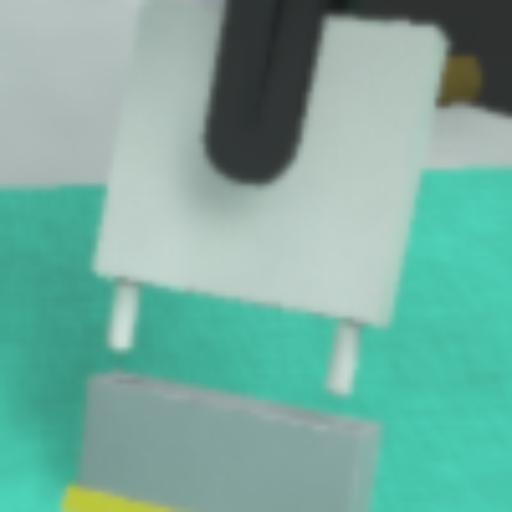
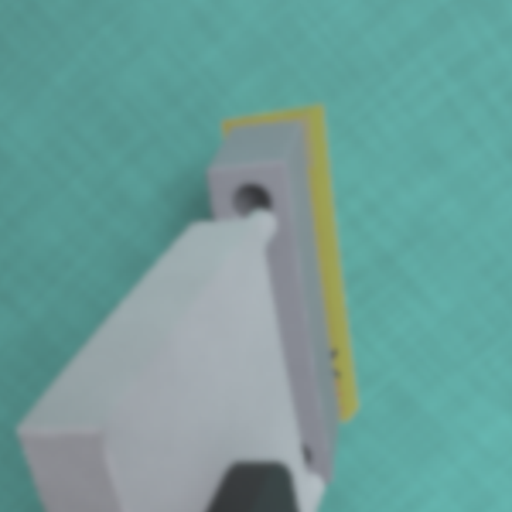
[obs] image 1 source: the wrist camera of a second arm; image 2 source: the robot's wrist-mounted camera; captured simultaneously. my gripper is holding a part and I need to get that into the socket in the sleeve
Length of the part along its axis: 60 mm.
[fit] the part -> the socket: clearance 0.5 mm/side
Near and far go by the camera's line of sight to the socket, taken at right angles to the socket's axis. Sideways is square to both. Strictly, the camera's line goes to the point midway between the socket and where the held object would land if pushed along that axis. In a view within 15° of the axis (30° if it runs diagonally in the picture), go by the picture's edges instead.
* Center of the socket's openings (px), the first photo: x=231, y=400
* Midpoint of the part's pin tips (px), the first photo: x=223, y=371
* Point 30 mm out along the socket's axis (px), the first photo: x=253, y=228
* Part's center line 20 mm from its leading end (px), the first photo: x=245, y=257
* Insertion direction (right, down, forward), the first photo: [-0.11, 0.95, 0.28]
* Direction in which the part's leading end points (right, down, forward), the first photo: [-0.18, 0.97, 0.14]
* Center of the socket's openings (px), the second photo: x=271, y=338
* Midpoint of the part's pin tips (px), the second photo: x=287, y=361
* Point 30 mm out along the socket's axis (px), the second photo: x=244, y=452
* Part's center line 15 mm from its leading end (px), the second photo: x=257, y=416
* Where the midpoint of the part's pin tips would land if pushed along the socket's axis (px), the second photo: x=290, y=343
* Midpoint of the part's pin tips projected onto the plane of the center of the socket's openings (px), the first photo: x=219, y=401
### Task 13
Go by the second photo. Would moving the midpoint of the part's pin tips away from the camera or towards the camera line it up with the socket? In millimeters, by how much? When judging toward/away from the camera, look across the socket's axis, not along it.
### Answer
0 mm
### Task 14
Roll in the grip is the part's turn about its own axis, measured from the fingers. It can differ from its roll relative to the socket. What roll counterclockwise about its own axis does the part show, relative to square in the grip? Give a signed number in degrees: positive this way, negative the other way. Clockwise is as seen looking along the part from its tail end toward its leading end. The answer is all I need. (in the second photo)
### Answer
1
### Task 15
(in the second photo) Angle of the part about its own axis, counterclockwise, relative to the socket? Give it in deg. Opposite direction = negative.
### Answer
1
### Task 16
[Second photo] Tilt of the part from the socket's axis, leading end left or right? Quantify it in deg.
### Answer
Right, 9 deg
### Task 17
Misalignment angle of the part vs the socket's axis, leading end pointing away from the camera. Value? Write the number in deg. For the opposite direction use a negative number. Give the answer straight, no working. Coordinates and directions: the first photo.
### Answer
-8
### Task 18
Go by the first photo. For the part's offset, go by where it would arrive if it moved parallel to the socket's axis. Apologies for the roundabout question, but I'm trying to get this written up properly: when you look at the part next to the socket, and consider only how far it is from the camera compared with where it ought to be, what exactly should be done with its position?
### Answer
Move it farther from the camera
